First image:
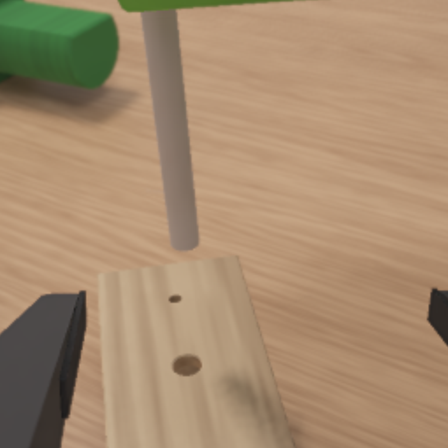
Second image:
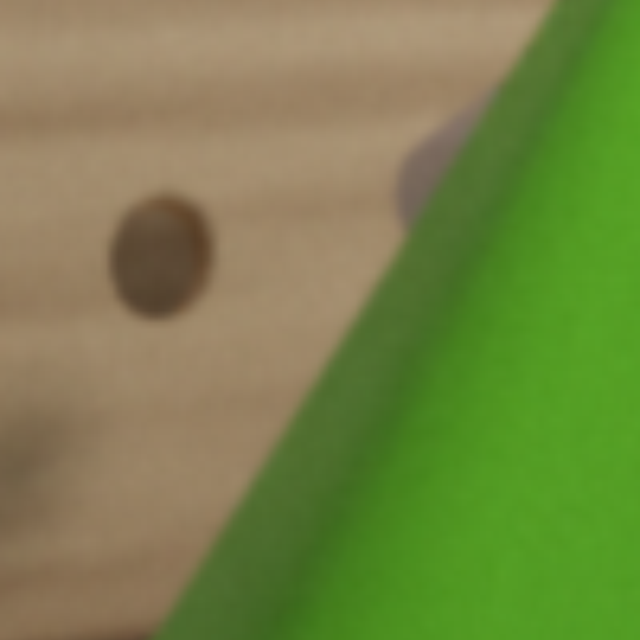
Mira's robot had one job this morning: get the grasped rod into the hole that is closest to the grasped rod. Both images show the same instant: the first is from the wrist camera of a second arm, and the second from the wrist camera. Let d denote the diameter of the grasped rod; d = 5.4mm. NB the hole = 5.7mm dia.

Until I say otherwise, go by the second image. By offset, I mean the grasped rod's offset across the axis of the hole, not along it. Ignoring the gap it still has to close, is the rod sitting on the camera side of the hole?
No

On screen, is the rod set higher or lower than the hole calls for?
lower

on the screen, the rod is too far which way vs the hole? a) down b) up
a
